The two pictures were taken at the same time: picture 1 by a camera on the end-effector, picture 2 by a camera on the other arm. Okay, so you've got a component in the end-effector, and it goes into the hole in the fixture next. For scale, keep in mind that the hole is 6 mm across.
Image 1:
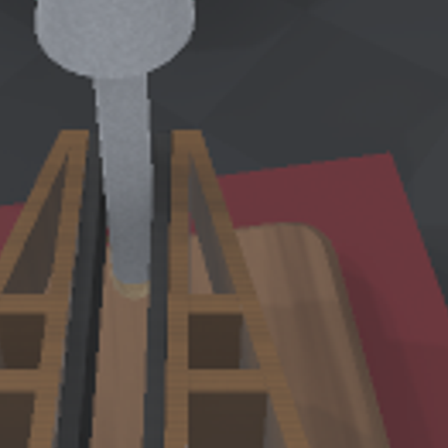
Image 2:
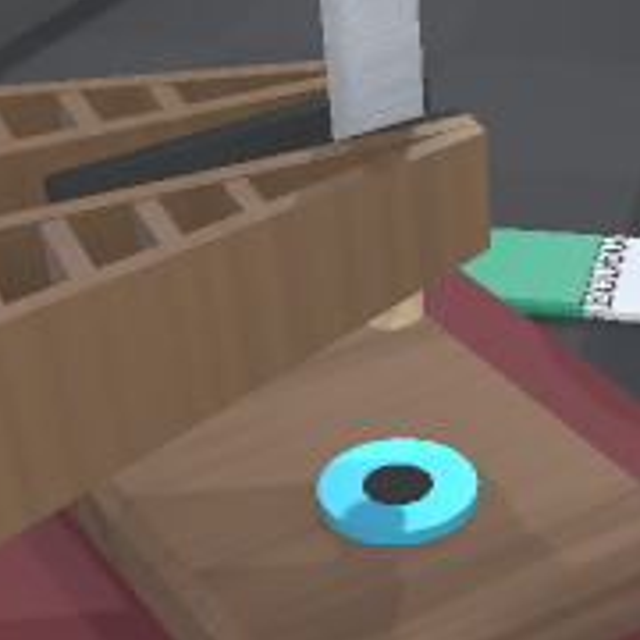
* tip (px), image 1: (135, 277)
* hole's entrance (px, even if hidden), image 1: (215, 362)
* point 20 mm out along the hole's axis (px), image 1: (208, 260)
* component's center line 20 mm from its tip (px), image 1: (127, 170)
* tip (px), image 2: (392, 312)
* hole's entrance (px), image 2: (397, 484)
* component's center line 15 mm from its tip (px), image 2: (380, 155)
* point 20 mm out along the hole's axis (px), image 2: (386, 276)
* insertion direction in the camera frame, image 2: [0.06, 0.80, 0.60]
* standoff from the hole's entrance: 11.0 mm
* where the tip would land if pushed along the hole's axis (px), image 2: (398, 420)
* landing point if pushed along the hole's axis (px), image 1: (142, 331)

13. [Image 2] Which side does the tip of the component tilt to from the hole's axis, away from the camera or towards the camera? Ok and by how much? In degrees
3° away

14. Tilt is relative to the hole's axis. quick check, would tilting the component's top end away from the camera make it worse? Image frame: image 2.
no

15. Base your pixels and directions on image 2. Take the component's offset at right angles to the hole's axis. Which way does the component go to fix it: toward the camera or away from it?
Toward the camera, 9.7 mm.

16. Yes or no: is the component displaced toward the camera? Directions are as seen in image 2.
No

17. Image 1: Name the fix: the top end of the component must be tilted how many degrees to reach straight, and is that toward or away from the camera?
2 degrees away from the camera

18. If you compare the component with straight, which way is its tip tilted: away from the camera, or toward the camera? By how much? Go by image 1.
Away from the camera, 2 degrees

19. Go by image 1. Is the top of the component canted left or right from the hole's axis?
right

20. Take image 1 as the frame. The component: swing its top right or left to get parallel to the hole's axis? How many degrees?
2° left
